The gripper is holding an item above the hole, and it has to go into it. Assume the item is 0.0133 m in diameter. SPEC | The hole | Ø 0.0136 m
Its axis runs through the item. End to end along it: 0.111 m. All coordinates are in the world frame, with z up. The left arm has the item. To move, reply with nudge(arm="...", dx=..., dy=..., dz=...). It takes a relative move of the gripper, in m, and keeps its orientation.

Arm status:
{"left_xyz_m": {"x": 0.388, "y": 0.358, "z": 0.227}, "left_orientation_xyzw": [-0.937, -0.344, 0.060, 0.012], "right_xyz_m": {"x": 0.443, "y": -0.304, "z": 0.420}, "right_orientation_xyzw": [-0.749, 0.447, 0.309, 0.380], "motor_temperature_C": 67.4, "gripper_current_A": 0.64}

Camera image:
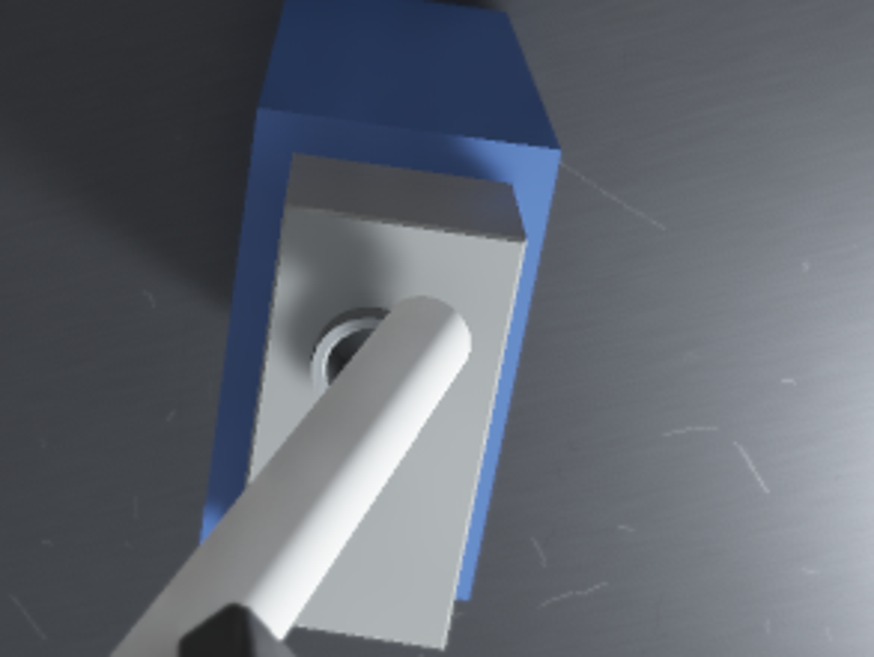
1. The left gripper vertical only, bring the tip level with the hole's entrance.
nudge(arm="left", dx=0.000, dy=0.000, dz=-0.002)
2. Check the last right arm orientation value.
[-0.749, 0.447, 0.309, 0.380]
